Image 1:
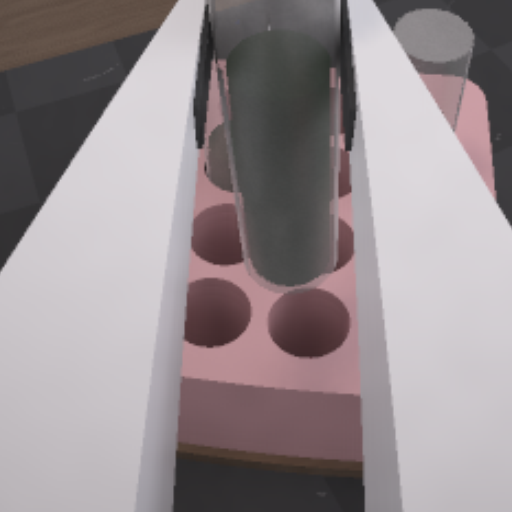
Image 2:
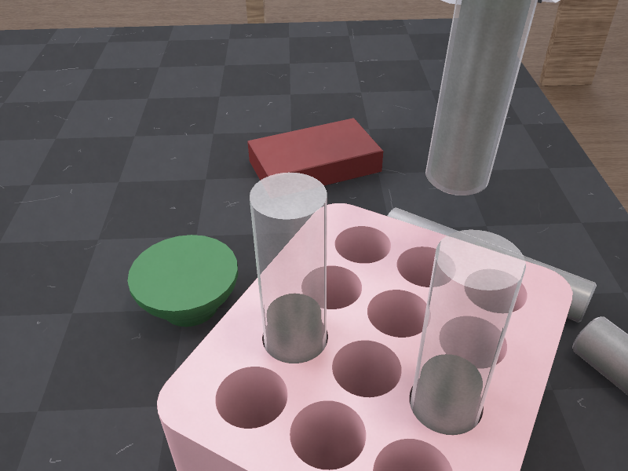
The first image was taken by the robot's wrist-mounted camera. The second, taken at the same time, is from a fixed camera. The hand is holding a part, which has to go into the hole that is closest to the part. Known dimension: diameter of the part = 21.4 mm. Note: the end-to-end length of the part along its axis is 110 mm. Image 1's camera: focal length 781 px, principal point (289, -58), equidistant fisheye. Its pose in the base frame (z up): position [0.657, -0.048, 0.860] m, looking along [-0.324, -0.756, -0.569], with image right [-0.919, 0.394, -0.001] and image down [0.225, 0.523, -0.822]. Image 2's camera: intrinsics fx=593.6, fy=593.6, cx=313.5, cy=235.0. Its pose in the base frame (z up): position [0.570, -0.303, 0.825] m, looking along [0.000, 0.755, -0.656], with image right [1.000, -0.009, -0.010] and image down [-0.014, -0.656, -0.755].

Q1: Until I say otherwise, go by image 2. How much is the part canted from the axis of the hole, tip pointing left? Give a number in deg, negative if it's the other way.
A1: +1.9
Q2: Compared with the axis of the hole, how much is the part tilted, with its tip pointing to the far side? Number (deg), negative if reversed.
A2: +1.0
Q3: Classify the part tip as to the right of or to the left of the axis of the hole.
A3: Right
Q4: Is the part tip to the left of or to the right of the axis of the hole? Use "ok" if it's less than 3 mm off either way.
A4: Right
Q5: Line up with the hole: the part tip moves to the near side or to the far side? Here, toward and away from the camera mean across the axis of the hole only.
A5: Near side
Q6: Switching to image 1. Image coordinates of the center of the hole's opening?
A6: (308, 322)
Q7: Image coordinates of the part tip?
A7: (290, 257)
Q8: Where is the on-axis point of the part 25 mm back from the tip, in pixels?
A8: (286, 192)
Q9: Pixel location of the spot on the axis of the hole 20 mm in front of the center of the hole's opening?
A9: (310, 286)
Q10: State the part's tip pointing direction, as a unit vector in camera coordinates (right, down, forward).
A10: [0.04, 0.83, 0.56]
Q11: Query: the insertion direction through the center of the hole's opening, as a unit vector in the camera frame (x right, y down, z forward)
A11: [0.00, 0.82, 0.57]
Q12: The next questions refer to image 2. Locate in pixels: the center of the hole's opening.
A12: (426, 266)
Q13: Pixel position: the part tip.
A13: (456, 177)
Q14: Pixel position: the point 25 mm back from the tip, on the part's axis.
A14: (470, 113)
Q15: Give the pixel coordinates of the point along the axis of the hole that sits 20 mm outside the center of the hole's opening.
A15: (432, 226)
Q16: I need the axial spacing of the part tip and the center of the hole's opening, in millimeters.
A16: 40 mm
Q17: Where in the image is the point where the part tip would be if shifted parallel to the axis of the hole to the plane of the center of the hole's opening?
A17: (441, 263)
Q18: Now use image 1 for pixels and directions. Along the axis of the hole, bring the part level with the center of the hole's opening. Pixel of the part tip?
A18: (290, 333)
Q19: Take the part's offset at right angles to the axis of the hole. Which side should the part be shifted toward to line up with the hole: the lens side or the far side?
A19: the far side
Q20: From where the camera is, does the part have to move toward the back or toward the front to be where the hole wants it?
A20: back
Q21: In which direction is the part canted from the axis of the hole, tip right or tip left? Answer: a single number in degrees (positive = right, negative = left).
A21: +2.0
